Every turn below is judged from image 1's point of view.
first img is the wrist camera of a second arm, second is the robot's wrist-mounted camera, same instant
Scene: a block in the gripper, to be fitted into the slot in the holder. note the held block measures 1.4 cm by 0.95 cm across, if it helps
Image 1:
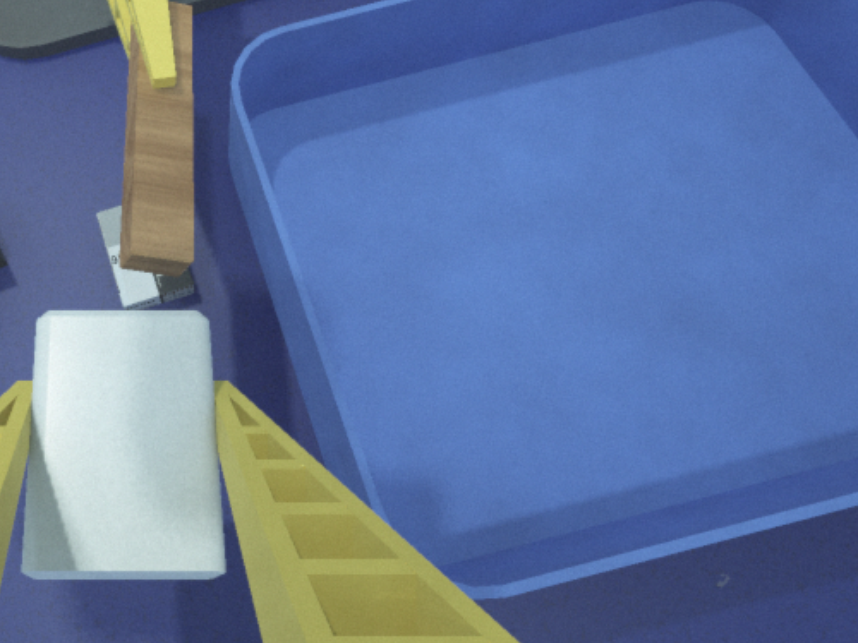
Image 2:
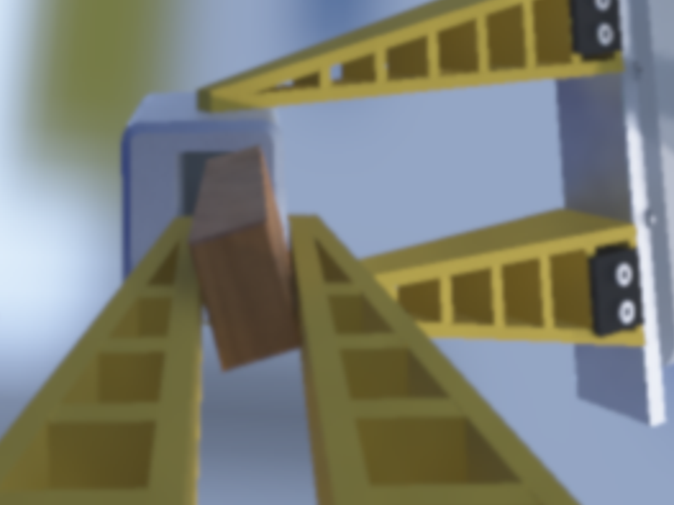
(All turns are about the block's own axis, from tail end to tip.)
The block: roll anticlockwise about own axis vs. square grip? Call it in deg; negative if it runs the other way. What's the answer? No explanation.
-15
